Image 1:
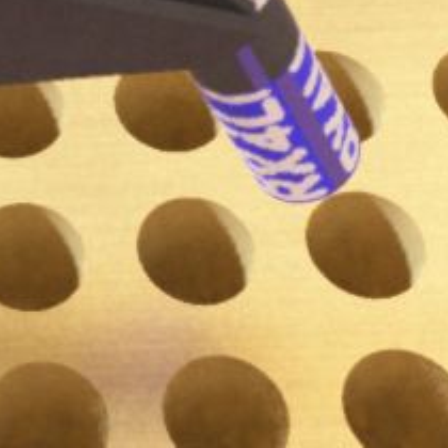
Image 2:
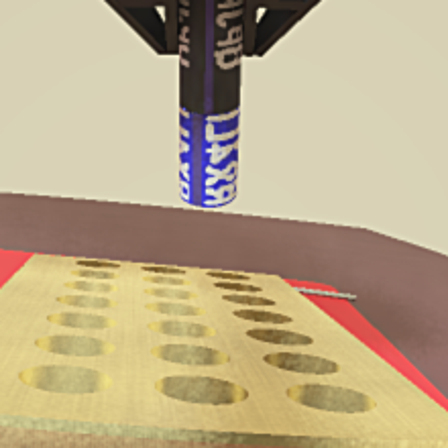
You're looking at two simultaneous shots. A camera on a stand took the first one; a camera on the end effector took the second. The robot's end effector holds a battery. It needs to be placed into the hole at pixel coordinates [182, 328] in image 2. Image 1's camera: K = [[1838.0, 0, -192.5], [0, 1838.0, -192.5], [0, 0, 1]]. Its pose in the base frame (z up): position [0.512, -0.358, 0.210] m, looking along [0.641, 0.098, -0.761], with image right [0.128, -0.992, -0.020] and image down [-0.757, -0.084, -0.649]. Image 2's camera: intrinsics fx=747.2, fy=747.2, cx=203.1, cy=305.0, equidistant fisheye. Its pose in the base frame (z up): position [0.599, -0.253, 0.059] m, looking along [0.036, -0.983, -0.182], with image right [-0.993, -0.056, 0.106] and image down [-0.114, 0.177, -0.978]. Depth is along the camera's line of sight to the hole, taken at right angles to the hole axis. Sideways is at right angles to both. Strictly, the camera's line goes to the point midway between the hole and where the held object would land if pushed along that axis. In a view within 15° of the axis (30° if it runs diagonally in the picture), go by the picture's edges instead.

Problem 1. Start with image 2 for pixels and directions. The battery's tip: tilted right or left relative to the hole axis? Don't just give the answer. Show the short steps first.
Tip at (208, 194)
30 mm back along its center line: (210, 38)
If it were straight, that would be at (225, 34)
The difference has a component of 14.3 px left
At about 5.75 px/mm, that's 14.3 / 5.75 = 2.5 mm
Its tail end leans asin(2.5 / 30) = 5° that way, so its tip points right
So: right
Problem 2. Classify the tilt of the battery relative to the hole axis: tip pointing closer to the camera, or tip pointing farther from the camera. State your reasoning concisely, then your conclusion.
If it were straight, the battery would be seen about 88° from end-on
It's seen about 60° from end-on
Its tail end leans 88 - 60 = 28° closer to the camera, so its tip points farther from the camera
So: farther
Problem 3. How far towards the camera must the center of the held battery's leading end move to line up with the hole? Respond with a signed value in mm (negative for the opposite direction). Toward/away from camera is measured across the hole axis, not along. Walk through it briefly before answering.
Image 2: tip at (208, 194), hole at (182, 328)
Image 1: tip at (306, 157), hole at (196, 250)
Let g be the gap along the axis, d the offset away from image 2's camera, and s the offset to the right in image 2
s ≈ 2.2 mm
In image 2 it looks 24.9 mm out along the axis: 0.98 g + 0.22 d = 24.9
In image 1 it looks 7.2 mm across the axis (right is positive): 0.95 d + 0.31 s = 7.2
Solving: g = 23.9 mm, d = 6.9 mm
So: +6.9
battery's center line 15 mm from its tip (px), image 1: (254, 67)
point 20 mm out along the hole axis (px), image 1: (225, 154)
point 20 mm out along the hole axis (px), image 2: (193, 217)
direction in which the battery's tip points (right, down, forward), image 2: [-0.01, 0.79, 0.62]
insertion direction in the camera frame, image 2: [-0.11, 0.98, 0.18]
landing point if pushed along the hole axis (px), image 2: (194, 322)
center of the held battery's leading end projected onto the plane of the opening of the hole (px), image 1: (264, 272)
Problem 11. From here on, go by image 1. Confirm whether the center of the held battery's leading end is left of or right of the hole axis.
right
